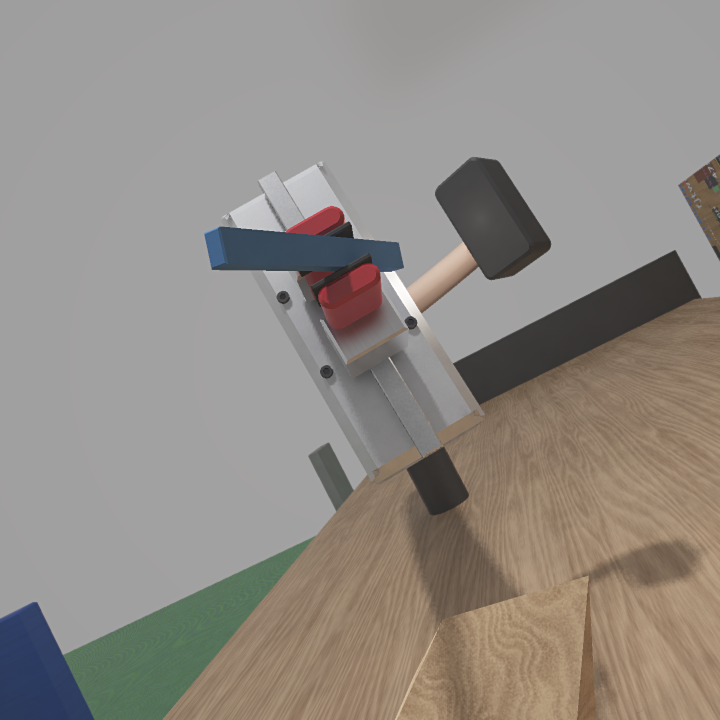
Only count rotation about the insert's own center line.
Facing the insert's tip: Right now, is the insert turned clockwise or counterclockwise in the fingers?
clockwise
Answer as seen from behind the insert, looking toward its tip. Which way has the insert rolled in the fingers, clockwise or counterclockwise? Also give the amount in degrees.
counterclockwise, 22°
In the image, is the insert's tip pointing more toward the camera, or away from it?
toward
